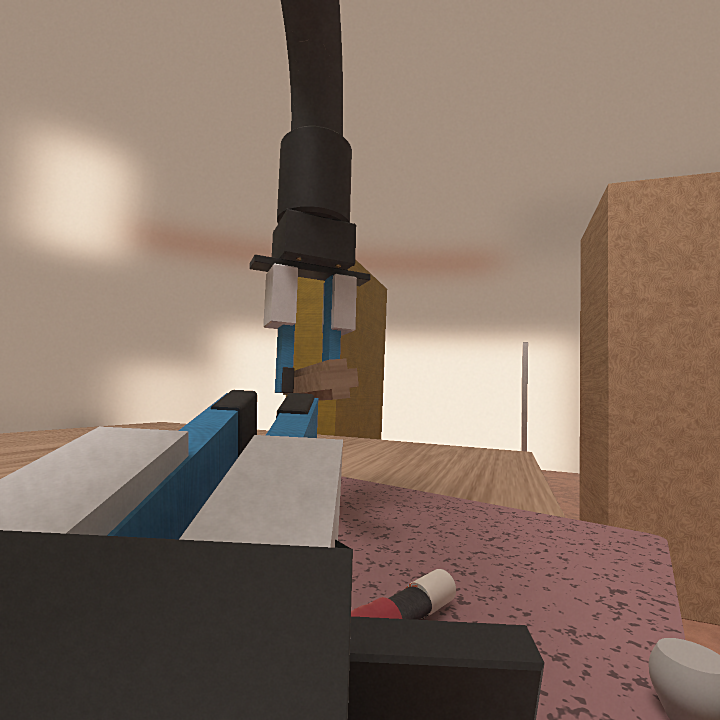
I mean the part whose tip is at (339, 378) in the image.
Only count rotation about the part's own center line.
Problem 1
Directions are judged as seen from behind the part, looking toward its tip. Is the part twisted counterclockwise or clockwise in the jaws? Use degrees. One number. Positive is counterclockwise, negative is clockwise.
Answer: -8
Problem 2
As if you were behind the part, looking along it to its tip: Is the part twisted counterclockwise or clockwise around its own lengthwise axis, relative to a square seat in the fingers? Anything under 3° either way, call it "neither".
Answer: clockwise
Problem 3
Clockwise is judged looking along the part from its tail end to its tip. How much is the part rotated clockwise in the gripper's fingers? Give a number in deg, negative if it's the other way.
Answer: +8
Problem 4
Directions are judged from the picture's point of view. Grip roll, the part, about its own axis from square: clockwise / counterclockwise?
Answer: counterclockwise
